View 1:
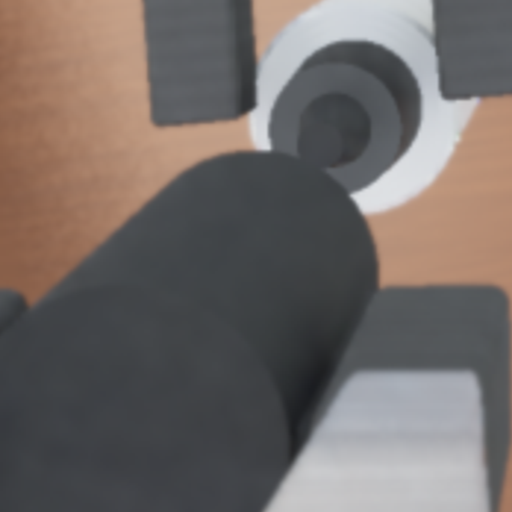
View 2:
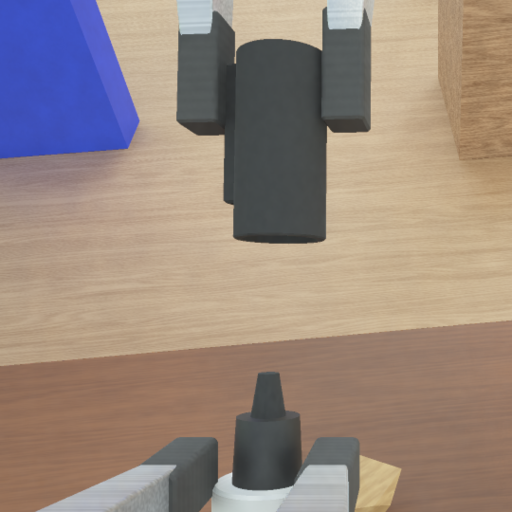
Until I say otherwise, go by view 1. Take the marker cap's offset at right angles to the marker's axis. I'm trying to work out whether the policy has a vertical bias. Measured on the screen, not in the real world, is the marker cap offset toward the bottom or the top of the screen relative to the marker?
Bottom
